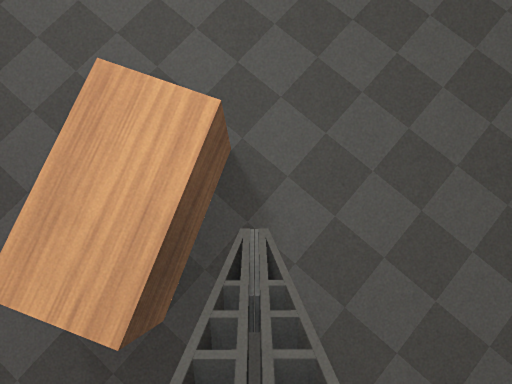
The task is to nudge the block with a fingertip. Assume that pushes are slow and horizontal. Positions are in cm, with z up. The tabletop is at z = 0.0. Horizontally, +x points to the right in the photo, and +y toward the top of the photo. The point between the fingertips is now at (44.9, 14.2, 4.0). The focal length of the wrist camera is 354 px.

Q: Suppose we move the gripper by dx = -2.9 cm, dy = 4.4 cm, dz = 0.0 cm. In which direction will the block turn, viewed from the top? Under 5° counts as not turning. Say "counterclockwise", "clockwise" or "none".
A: counterclockwise

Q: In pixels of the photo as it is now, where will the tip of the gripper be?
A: (169, 115)

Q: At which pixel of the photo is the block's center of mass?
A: (134, 205)
